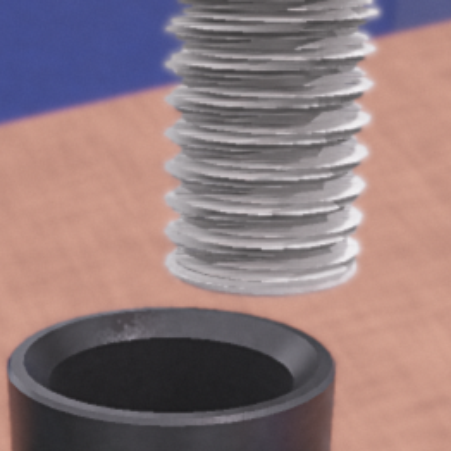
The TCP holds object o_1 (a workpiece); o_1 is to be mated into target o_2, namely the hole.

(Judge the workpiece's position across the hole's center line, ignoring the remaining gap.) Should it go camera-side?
Yes.
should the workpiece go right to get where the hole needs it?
no
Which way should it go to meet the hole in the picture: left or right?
Left
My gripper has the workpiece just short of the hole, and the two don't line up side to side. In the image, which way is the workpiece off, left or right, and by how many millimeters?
Right, 8.0 mm
